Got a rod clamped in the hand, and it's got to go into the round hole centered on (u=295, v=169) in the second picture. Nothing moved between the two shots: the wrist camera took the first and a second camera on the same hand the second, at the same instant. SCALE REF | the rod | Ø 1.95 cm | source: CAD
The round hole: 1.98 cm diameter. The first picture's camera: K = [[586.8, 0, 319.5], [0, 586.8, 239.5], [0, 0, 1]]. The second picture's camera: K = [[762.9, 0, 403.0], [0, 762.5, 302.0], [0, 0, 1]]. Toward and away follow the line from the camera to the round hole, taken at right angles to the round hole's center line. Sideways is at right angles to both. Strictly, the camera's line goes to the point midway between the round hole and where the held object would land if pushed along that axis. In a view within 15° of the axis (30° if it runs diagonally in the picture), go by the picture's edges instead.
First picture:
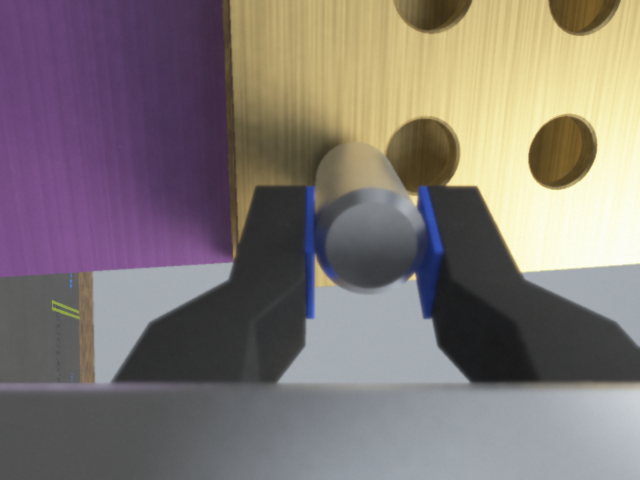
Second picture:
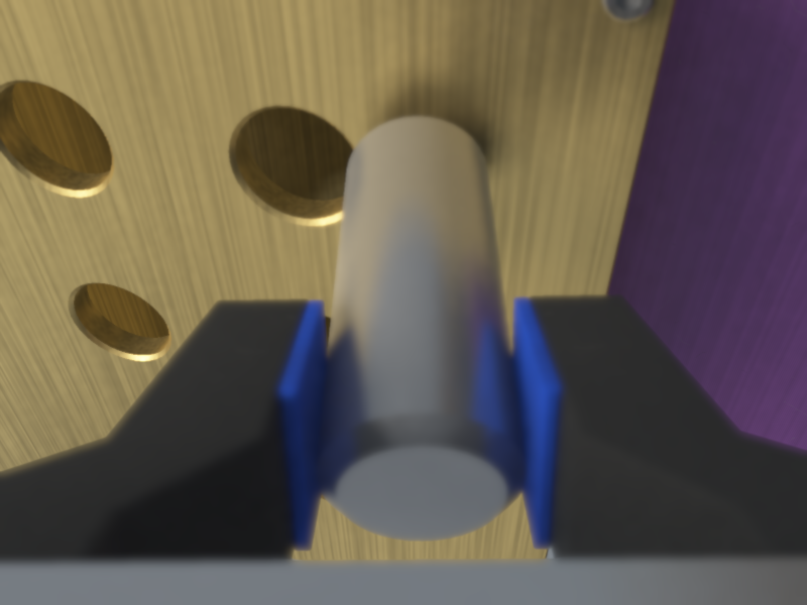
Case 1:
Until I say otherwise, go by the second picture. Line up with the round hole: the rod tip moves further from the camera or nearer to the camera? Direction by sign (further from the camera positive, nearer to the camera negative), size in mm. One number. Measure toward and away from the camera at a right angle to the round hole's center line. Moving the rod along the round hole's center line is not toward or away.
11.9
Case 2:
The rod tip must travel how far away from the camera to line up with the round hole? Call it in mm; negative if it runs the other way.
11.9
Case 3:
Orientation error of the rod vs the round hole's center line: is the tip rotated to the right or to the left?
Left
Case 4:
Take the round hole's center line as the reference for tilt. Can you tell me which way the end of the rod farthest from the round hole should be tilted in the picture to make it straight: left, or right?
Left
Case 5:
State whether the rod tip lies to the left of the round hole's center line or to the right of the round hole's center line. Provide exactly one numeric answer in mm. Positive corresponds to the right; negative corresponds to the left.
16.0
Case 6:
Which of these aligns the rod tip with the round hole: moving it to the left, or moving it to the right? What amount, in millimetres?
16.0 mm left
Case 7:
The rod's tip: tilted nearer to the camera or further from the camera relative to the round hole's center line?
Further
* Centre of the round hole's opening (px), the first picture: [422, 156]
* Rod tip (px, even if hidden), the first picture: [354, 178]
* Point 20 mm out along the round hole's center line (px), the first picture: [454, 172]
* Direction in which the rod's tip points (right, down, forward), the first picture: [0.00, -0.32, 0.95]
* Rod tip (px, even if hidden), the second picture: [417, 170]
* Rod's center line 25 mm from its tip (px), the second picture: [418, 291]
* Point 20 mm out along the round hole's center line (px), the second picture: [249, 252]
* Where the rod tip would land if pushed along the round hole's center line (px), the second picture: [421, 157]
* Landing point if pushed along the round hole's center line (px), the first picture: [350, 175]
